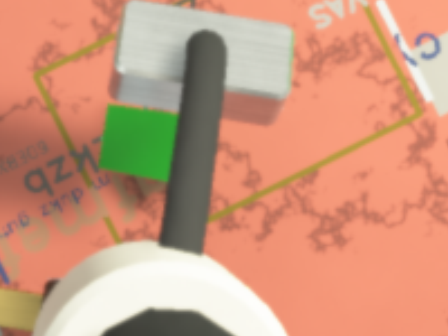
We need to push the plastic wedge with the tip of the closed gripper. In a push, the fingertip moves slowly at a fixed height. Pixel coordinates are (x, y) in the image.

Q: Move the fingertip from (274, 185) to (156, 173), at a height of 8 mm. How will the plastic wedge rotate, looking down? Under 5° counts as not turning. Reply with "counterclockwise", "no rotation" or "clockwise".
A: clockwise
